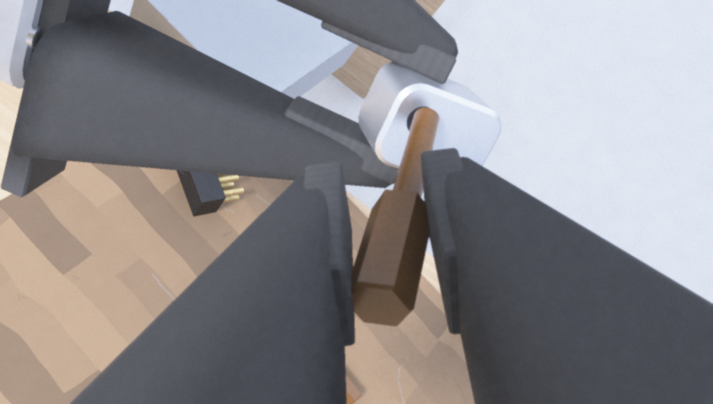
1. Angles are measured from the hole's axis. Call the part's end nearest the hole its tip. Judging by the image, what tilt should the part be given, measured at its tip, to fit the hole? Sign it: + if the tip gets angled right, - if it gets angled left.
-26.2°
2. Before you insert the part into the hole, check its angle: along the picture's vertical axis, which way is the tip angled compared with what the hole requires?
Up
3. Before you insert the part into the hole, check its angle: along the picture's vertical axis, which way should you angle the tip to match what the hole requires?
Down
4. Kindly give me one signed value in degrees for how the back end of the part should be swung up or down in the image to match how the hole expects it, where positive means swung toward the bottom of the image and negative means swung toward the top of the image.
-12.4°
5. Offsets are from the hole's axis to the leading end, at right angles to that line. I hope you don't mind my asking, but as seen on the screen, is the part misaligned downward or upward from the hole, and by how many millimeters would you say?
Upward, 1.7 mm
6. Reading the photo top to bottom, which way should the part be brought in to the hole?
Toward the bottom
